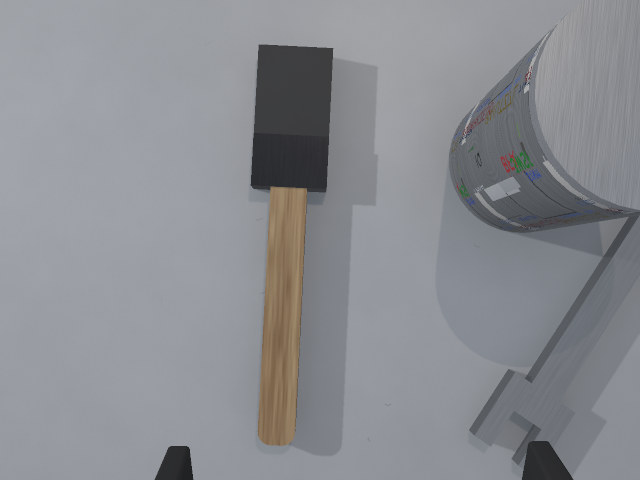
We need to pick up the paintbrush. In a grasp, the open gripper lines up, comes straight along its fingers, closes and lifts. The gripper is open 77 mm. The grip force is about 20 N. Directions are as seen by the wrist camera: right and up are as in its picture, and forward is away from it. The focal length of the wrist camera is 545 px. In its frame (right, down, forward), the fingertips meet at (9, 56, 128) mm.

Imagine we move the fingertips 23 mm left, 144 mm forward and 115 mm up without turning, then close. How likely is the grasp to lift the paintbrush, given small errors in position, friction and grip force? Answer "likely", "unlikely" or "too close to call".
likely

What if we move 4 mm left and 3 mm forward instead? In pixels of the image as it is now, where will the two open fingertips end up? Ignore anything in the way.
(178, 473) and (498, 469)

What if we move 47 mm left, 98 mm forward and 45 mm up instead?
(134, 265) and (321, 264)
